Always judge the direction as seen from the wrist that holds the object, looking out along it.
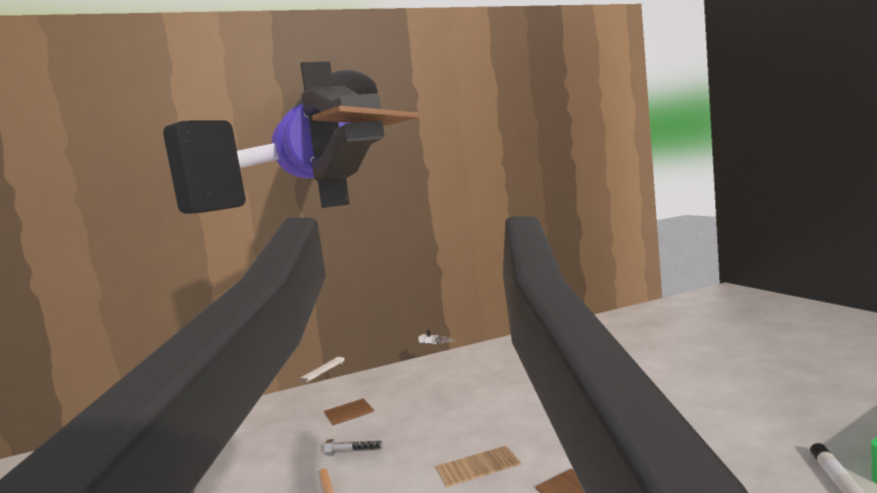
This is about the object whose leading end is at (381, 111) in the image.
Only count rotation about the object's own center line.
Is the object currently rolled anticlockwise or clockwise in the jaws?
anticlockwise
